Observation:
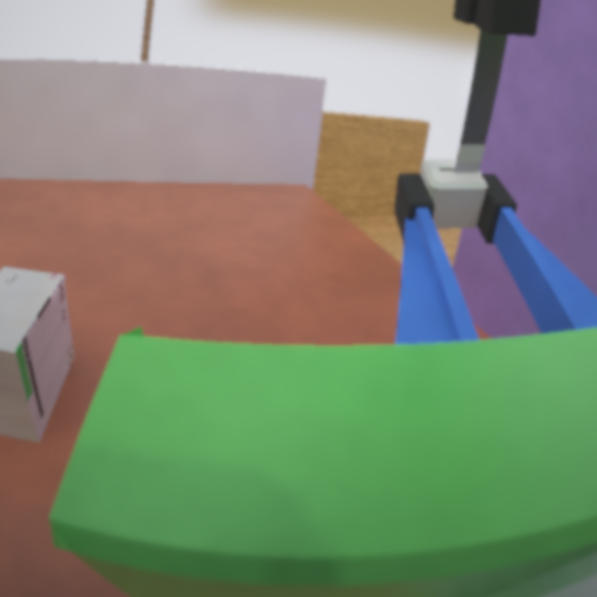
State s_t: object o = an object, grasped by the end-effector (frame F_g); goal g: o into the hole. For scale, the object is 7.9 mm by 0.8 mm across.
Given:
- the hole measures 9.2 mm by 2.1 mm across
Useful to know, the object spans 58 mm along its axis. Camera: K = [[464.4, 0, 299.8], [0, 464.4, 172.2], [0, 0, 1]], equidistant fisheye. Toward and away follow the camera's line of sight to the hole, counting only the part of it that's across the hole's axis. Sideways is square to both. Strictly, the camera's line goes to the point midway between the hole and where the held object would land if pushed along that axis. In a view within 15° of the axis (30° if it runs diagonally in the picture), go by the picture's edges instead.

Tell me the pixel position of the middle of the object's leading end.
(466, 172)
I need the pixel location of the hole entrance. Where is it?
(454, 169)
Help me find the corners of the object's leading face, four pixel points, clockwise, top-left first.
(453, 171), (477, 171), (478, 172), (454, 173)
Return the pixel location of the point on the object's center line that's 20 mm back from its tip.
(478, 114)
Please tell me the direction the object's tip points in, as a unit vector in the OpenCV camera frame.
[0.02, 0.80, 0.61]
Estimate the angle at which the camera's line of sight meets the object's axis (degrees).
55
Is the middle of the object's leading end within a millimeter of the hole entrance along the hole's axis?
Yes
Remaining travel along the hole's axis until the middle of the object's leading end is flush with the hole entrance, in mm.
0.3 mm
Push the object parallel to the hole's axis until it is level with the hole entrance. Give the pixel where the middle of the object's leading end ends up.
(465, 173)
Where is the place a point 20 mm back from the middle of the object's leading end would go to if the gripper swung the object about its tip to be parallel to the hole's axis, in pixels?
(478, 111)
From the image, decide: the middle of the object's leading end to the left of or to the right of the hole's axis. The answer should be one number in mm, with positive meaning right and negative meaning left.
3.6
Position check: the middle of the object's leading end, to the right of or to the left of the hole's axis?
Right
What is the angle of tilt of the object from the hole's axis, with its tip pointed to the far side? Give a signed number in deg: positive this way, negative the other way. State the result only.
5
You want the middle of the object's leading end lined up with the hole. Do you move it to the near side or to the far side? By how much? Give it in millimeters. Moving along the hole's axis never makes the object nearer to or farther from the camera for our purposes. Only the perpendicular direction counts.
0.9 mm to the far side
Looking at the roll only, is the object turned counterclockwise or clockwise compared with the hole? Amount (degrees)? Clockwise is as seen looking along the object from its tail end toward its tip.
Can't tell exactly from this view: probably between 16° clockwise and 16° counterclockwise. I'd look again from closer, or from another side.
